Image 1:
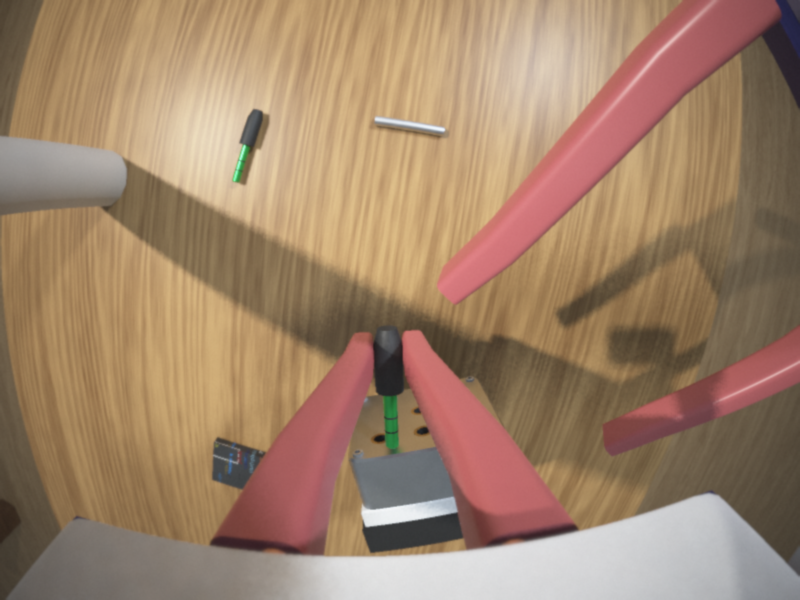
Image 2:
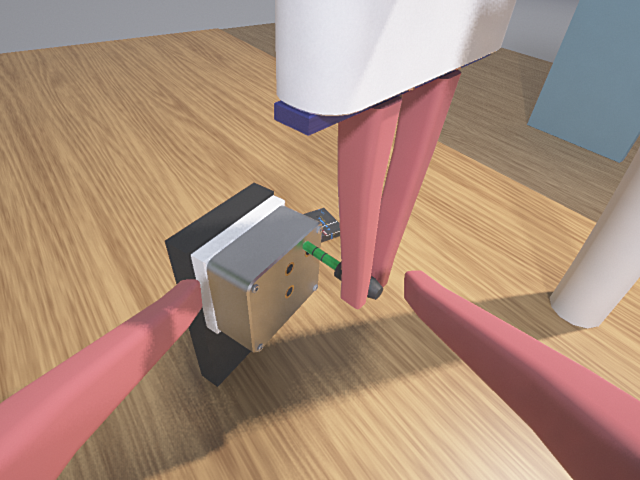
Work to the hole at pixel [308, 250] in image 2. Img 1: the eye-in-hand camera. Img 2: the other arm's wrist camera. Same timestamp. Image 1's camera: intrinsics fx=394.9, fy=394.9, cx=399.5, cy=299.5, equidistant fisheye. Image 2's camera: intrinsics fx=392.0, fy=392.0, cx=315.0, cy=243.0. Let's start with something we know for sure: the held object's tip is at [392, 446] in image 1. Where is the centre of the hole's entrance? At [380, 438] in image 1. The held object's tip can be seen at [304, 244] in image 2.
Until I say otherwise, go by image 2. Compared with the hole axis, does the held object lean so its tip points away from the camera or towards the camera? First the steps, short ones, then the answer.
If it were straight, the held object would be seen about 65° from end-on
It's seen about 60° from end-on
Its rear end leans 65 - 60 = 5° towards the camera, so its tip points away from the camera
Answer: away

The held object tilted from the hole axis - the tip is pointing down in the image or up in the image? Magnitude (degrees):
up, 7°

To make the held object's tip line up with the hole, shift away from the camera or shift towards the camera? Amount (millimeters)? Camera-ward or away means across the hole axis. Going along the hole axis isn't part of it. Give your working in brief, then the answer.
Image 2: tip at [304, 244], hole at [308, 250]
Image 1: tip at [392, 446], hole at [380, 438]
Let g be the gap along the axis, d the offset away from image 2's camera, and s the offset downward in image 2
s ≈ -2.3 mm
In image 2 it looks -4.0 mm out along the axis: 0.92 g + 0.4 d = -4.0
In image 1 it looks 4.5 mm across the axis (right is positive): -0.58 d + 0.82 s = 4.5
Solving: g = 0.4 mm, d = -11.0 mm
Answer: away, 11.0 mm
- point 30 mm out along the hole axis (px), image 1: [367, 385]
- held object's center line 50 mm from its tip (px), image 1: [387, 347]
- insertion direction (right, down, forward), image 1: [0.18, 0.96, 0.22]
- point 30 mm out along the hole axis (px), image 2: [347, 269]
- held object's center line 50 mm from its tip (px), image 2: [367, 285]
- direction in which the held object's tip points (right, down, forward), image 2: [-0.73, -0.48, 0.48]
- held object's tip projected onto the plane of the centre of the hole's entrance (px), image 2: [304, 244]
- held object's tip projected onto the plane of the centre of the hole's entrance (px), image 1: [392, 447]

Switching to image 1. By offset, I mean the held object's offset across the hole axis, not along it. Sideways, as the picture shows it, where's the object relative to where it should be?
Too far right

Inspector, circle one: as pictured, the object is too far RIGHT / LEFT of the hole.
Right
